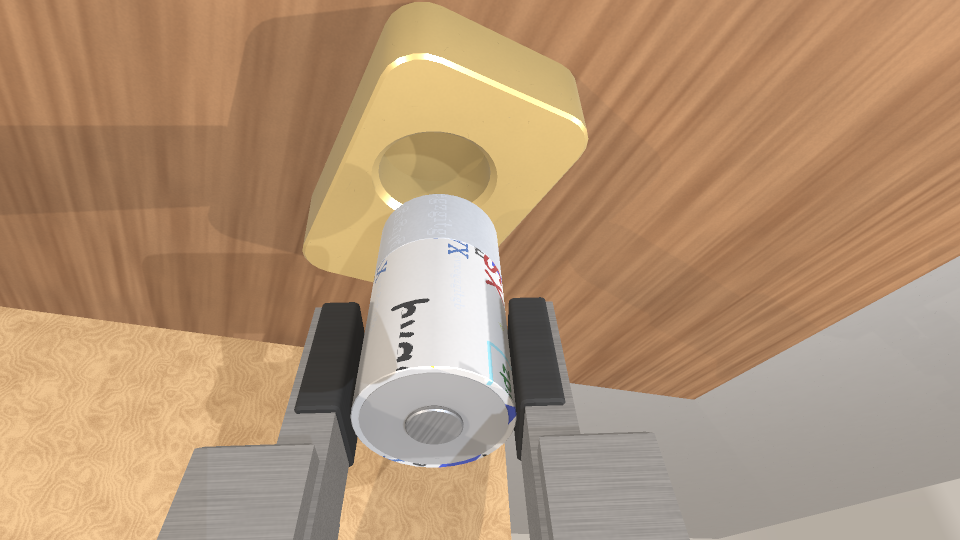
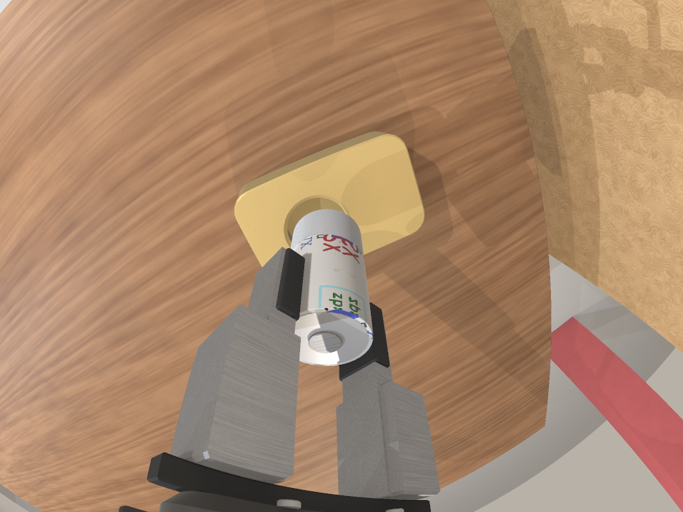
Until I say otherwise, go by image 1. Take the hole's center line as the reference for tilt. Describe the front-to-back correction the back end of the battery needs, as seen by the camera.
Leaning away from the camera
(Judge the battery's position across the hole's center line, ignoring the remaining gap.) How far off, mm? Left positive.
-1 mm
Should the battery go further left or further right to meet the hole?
left
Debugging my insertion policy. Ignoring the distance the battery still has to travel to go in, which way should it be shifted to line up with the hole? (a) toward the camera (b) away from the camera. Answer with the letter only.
a
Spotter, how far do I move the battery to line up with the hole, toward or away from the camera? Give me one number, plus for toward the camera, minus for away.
+3 mm
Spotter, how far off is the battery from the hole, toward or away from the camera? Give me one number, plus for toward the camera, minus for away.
-3 mm
